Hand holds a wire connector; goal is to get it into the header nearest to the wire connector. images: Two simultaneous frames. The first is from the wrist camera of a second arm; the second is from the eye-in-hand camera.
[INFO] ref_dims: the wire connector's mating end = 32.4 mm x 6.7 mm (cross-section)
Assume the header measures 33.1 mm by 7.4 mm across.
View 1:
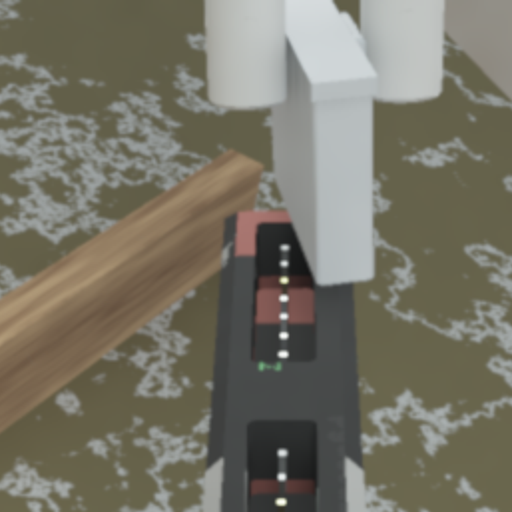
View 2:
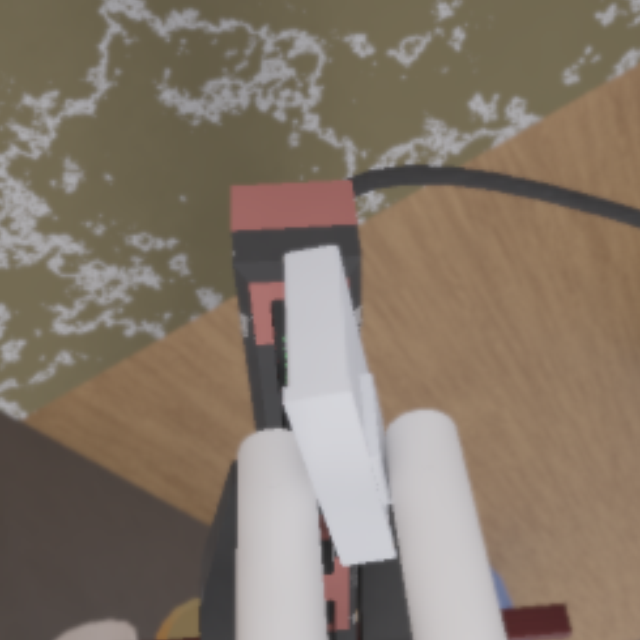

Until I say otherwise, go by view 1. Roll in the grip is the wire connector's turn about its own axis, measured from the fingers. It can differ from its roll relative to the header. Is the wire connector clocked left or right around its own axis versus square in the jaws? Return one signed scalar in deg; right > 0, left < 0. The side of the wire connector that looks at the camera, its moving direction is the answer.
5

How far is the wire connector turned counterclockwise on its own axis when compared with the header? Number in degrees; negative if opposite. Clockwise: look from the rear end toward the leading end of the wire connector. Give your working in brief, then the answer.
Across its leading end, its midline runs from (294, 228) to (346, 222)
Matched to the header, that would run from (293, 226) to (347, 224)
So it's rolled about 10° counterclockwise
Final answer: 10

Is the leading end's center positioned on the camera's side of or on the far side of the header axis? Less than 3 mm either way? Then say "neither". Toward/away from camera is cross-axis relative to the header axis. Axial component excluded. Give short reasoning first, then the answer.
View 1: leading end at (320, 225), header at (283, 287)
View 2: leading end at (335, 340), header at (303, 378)
Let g be the gap along the axis, d the offset away from view 1's camera, and s the offset to the right in view 1
s ≈ 4.5 mm
In view 1 it looks 7.5 mm out along the axis: 0.87 g + 0.5 d - 0.01 s = 7.5
In view 2 it looks -4.8 mm out along the axis: 0.77 g - 0.64 d + 0.01 s = -4.8
Solving: g = 2.6 mm, d = 10.6 mm
Final answer: Far side

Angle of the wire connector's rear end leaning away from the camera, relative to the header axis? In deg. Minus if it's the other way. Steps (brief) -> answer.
Leading end at (320, 225)
20 mm back along its center line: (316, 67)
If it were straight, that would be at (321, 70)
The difference has a component of 3.5 px away from the camera
At about 3.45 px/mm, that's 3.5 / 3.45 = 1.0 mm
Its rear end leans asin(1.0 / 20) = 3° that way, so its leading end points towards the camera
Final answer: 3

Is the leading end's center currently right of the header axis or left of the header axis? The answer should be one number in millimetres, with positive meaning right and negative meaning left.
4.5

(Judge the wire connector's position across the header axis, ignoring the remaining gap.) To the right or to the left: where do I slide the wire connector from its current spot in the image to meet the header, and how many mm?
To the left, 4.5 mm
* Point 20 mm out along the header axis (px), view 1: (282, 131)
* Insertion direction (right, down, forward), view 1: [0.04, 0.78, 0.63]
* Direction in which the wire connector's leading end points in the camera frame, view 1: [0.06, 0.81, 0.59]
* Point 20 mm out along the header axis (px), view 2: (312, 495)
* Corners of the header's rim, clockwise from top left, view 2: (269, 299), (326, 295), (330, 443), (284, 446)
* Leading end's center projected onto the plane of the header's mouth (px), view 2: (333, 326)
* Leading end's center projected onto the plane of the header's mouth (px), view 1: (320, 243)

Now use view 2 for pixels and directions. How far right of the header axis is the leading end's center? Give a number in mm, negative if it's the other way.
4.9

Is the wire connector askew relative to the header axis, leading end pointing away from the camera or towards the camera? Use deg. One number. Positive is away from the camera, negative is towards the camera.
3

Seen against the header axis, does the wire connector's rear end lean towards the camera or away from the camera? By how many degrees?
Towards, 3 degrees
